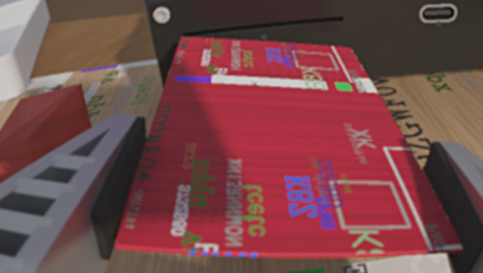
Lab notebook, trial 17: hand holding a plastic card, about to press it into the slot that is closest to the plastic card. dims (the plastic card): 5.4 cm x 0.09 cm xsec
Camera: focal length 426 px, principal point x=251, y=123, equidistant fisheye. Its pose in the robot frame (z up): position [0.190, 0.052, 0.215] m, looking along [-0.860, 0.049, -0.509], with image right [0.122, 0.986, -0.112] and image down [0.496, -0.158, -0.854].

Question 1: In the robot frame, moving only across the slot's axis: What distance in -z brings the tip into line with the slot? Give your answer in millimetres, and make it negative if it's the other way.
-2
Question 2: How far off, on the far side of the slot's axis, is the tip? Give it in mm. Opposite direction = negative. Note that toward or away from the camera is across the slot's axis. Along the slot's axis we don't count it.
2
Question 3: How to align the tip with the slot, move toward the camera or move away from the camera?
toward
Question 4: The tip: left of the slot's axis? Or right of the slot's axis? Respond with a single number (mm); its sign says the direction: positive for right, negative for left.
1
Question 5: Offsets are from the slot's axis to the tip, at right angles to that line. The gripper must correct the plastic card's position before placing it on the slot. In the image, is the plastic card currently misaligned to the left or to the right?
To the right
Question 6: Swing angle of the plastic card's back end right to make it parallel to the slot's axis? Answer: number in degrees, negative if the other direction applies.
-1.0
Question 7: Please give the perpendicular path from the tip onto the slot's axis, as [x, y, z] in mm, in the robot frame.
[-0.1, -0.8, 2.4]
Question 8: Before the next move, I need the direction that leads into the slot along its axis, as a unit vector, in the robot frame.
[-0.99, 0.12, 0.00]
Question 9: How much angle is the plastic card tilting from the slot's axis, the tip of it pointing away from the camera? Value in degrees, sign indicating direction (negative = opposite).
-0.8
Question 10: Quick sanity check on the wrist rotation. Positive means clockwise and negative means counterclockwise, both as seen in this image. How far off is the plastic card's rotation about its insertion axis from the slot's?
10.7°
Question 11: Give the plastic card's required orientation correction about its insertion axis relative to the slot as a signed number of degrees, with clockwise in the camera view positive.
-10.7°
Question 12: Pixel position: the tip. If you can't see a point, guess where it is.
x=267, y=42
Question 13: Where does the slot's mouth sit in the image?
x=262, y=26
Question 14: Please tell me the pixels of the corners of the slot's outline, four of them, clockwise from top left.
x=185, y=33, x=340, y=17, x=340, y=21, x=185, y=37
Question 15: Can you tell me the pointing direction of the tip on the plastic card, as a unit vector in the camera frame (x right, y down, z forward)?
[-0.03, -0.52, 0.85]
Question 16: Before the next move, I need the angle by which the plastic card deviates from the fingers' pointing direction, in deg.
3.9 degrees
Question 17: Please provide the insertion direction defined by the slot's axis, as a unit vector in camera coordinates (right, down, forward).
[-0.01, -0.51, 0.86]
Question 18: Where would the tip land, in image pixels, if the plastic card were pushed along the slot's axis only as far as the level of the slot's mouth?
x=266, y=32
